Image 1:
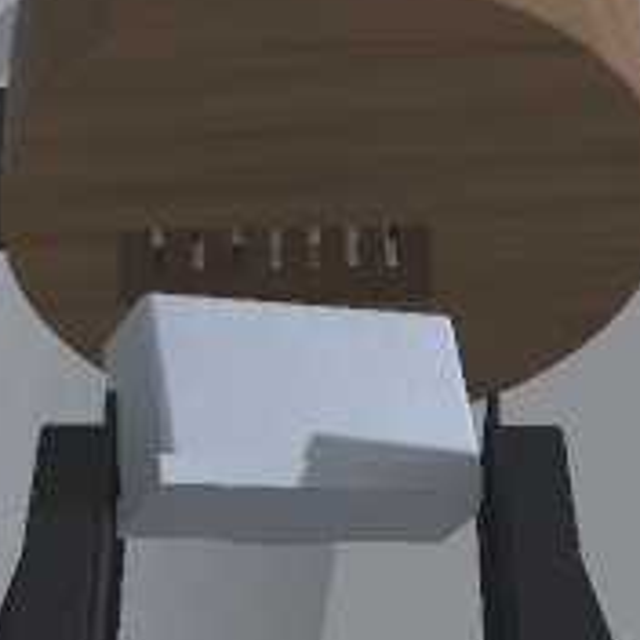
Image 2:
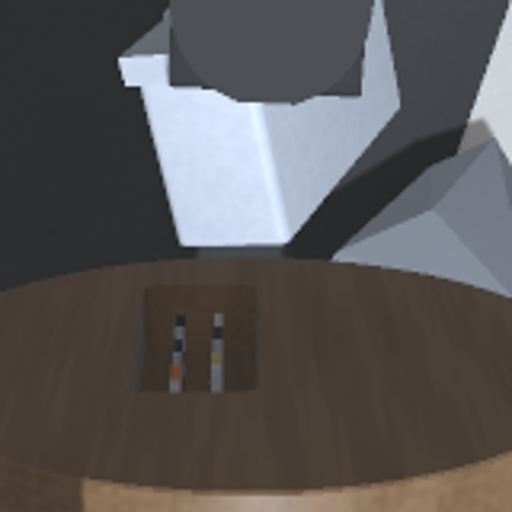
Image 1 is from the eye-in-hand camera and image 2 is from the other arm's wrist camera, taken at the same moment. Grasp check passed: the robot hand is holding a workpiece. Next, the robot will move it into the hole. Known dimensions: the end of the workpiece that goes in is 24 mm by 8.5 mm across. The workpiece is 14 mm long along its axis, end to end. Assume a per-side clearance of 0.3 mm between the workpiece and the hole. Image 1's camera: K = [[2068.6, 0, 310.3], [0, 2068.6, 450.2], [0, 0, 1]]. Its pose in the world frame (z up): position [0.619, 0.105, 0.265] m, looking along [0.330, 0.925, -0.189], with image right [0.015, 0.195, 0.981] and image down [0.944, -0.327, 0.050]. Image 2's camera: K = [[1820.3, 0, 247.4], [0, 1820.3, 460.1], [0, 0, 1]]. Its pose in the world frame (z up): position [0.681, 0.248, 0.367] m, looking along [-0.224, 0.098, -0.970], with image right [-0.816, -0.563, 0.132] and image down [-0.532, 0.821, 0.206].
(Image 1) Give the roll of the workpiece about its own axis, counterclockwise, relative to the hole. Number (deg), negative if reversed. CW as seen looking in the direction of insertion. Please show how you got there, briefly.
Across its leading end, its midline runs from [120, 319] to [425, 341]
Matched to the hole, that would run from [109, 353] to [445, 308]
So it's rolled about 24° clockwise
Answer: -24
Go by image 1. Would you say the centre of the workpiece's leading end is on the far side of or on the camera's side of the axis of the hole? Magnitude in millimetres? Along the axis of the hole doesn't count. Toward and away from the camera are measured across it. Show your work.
Image 1: leading end at [278, 331], hole at [276, 267]
Image 2: leading end at [296, 173], hole at [196, 334]
Let g be the gap along the axis, d the offset away from image 1's camera, and s the offset to the right in image 1
s ≈ 0.0 mm
In image 1 it looks 4.5 mm out along the axis: 0.76 g + 0.65 d = 4.5
In image 2 it looks 7.4 mm across the axis (right is positive): -1.0 d - 0.02 s = 7.4
Solving: g = 12.2 mm, d = -7.4 mm
Answer: 7.4 mm to the camera's side
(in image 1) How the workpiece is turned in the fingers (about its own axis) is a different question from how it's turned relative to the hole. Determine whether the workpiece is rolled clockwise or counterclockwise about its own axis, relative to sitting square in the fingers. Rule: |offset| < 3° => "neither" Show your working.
Across its leading end, its midline runs from [120, 319] to [425, 341]
Square in the fingers, that would run from [109, 355] to [445, 307]
So it's rolled about 25° clockwise
Answer: Clockwise
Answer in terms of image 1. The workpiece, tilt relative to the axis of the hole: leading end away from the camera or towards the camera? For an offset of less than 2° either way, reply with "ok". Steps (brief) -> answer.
If it were straight, the workpiece would be seen about 51° from end-on
It's seen about 64° from end-on
Its back end leans 64 - 51 = 13° away from the camera, so its leading end points towards the camera
Answer: Towards
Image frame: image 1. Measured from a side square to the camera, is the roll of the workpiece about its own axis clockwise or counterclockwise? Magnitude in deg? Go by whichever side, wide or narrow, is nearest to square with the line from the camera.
29° clockwise
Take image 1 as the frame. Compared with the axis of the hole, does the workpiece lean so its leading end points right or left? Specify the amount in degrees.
7° left
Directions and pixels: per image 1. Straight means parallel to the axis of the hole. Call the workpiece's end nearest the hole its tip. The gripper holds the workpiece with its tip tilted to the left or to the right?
The tip is tilted to the left.
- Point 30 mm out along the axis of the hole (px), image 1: [286, 601]
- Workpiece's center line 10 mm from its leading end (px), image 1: [301, 460]
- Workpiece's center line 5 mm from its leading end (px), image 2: [282, 109]
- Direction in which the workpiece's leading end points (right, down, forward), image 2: [0.21, 0.84, 0.49]
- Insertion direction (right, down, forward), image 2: [0.00, 0.92, 0.39]
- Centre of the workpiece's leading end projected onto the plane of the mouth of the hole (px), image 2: [294, 333]
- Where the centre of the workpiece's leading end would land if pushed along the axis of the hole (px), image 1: [274, 201]
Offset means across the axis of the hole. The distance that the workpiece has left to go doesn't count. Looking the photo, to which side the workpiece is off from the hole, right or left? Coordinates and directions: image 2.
Right
